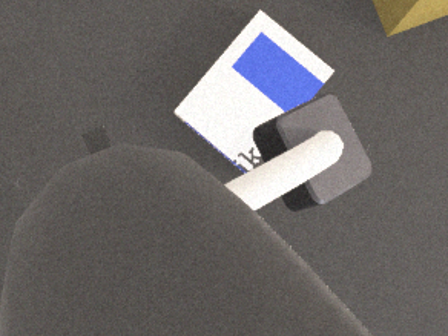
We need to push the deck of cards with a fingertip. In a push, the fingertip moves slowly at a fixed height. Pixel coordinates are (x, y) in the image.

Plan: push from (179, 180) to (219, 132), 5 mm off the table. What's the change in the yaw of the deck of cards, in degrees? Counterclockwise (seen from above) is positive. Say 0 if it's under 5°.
0
